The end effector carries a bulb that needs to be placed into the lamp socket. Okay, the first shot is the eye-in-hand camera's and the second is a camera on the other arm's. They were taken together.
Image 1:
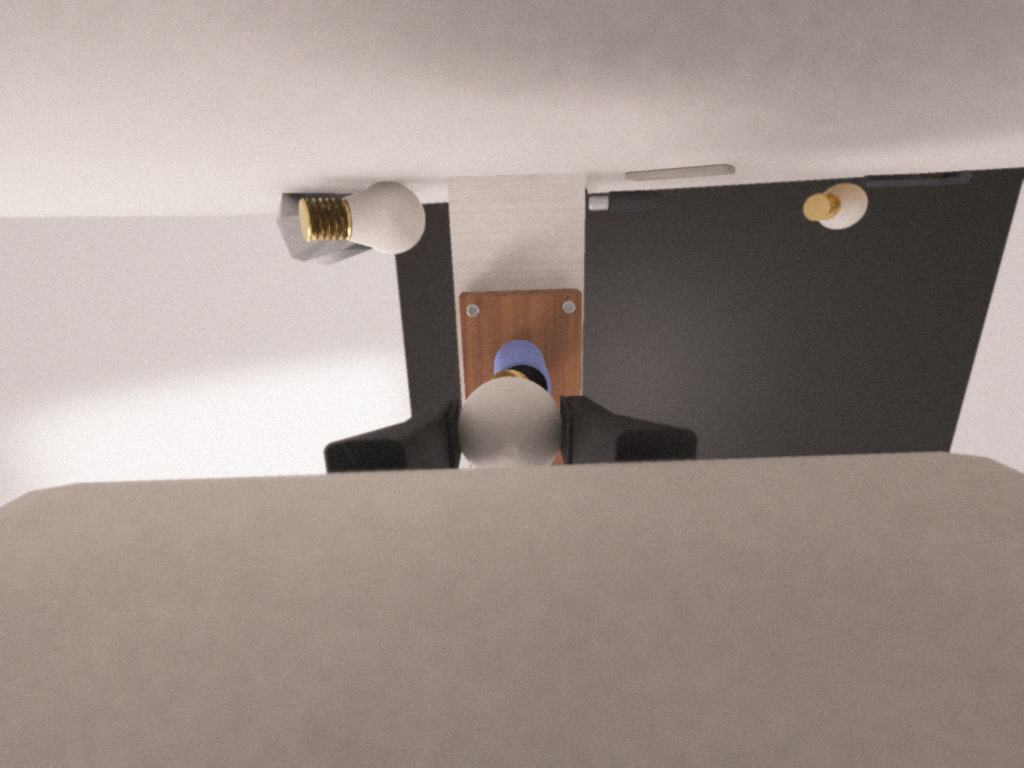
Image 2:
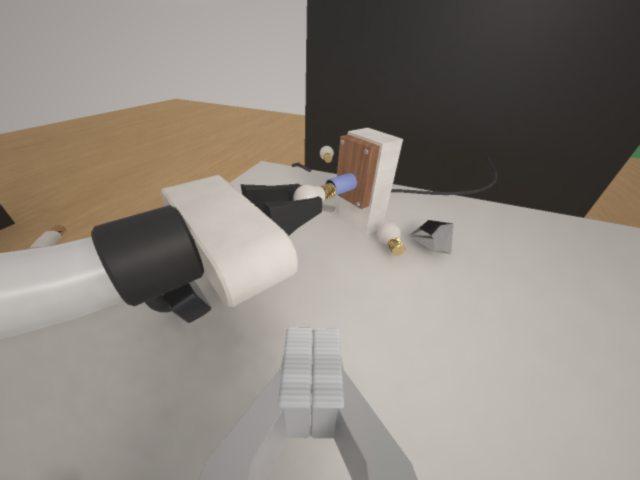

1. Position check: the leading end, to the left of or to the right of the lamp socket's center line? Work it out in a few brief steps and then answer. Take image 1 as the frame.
Leading end at [508, 391], lamp socket at [522, 389]
Gap along the axis ≈ 2.5 mm
Pushed straight in, it lands at [508, 389]
Its miss has a component of 13.3 px to the left
Scale that way ≈ 2.8 px/mm
Offset = 13.3 / 2.8 = 4.8 mm
=> Left

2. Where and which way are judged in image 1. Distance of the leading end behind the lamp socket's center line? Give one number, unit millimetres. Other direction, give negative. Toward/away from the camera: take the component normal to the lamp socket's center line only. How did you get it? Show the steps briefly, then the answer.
Image 1: leading end at [508, 391], lamp socket at [522, 389]
Image 2: leading end at [331, 189], lamp socket at [330, 187]
Let g be the gap along the axis, d the offset away from image 1's camera, and s the offset to the right in image 1
s ≈ -4.8 mm
In image 1 it looks 0.2 mm out along the axis: 0.32 g + 0.95 d + 0.04 s = 0.2
In image 2 it looks -0.4 mm out along the axis: 0.79 g - 0.31 d + 0.53 s = -0.4
Solving: g = 2.5 mm, d = -0.4 mm
=> -0.4

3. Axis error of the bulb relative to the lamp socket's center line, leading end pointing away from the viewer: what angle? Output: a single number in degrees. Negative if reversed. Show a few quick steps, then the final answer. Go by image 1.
If it were straight, the bulb would be seen about 19° from end-on
It's seen about 17° from end-on
Its back end leans 19 - 17 = 2° toward the viewer, so its leading end points away from the viewer
=> 2
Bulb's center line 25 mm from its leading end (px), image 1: [509, 416]
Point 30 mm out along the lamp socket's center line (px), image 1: [526, 421]
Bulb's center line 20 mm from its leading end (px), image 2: [318, 194]
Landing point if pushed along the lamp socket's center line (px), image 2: [333, 189]

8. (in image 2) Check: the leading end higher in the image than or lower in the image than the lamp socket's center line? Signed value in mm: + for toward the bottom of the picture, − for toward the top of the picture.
2.8

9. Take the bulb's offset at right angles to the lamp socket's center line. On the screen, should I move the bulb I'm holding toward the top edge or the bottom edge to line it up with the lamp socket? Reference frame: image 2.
top
